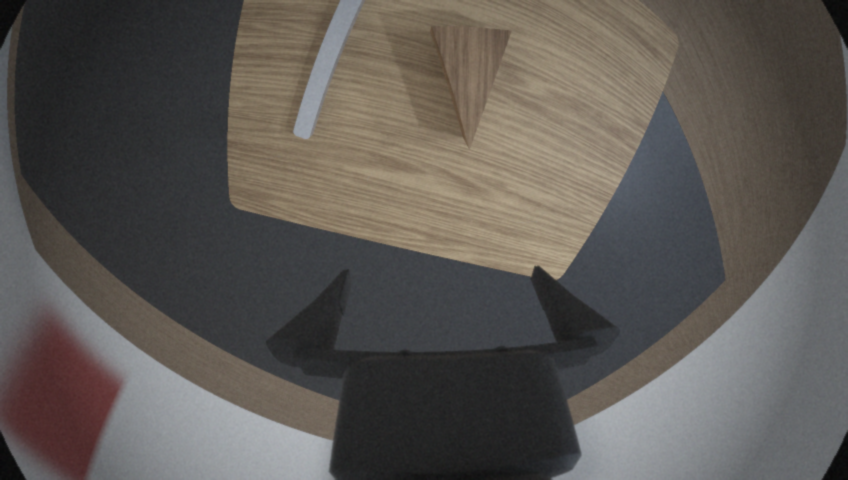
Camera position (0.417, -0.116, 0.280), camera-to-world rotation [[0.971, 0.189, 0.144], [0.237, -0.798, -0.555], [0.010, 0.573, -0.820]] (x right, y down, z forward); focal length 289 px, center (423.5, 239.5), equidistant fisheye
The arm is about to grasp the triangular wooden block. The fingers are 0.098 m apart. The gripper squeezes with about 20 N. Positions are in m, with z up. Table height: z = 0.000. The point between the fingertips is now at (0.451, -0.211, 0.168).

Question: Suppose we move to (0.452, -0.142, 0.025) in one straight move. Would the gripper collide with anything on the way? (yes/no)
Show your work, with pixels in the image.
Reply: Path of the gripper's tip: (443, 275) to (453, 102)
Height above the table: 0.168 m to 0.025 m
Nothing is in the way.
Answer: no
